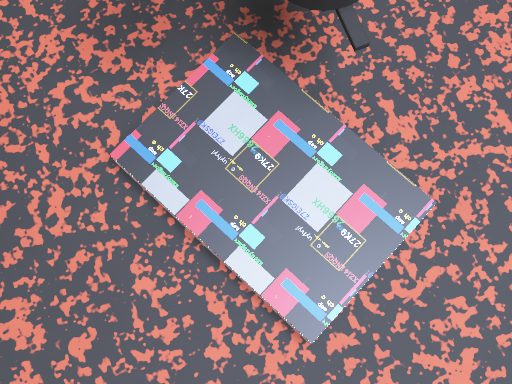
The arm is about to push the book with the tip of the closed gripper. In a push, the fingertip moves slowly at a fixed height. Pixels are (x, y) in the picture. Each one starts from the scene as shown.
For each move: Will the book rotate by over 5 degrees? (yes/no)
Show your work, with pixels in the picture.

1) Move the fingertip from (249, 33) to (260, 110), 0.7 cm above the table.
Center of mass: (271, 182)
The line of the push goes through the center of mass.
The fingertip meets that side 51° from head-on, so it slides along it, and the force ends up right of the center of mass.
That turns it counterclockwise.
Answer: yes

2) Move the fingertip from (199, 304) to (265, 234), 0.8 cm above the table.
Center of mass: (271, 182)
Looking along the push, its line passes 2.4 cm right of the center of mass.
Pushing on the right turns it counterclockwise.
Answer: yes

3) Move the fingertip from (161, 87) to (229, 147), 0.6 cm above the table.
Center of mass: (271, 182)
Looking along the push, its line passes 0.1 cm right of the center of mass.
That leaves almost no lever to turn it.
Answer: no
